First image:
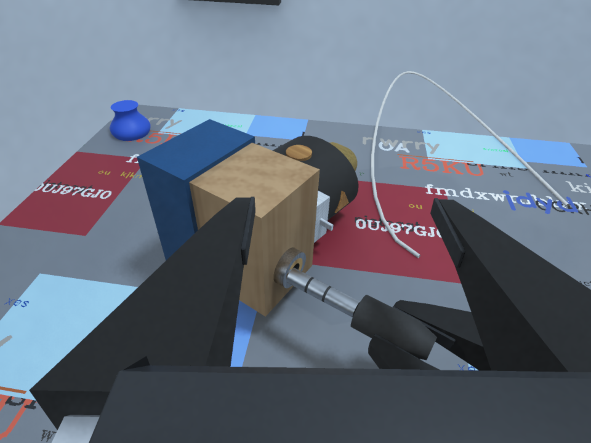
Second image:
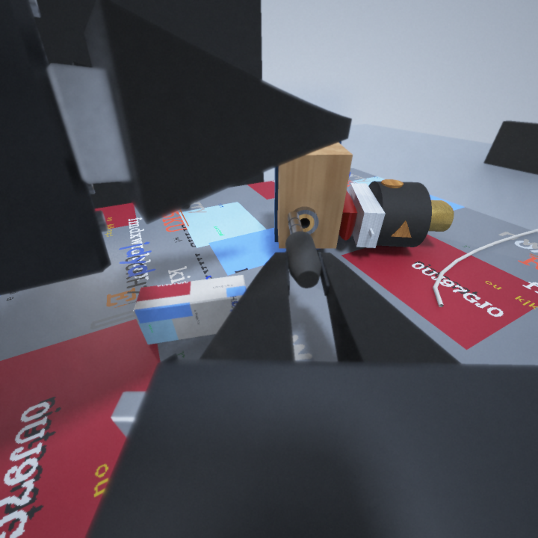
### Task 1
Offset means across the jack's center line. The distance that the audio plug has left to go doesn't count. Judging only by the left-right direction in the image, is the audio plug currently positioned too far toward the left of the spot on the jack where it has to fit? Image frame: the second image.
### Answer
Yes

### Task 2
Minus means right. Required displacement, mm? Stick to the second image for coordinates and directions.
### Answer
-5.5 mm

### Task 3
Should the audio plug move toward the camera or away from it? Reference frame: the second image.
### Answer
away
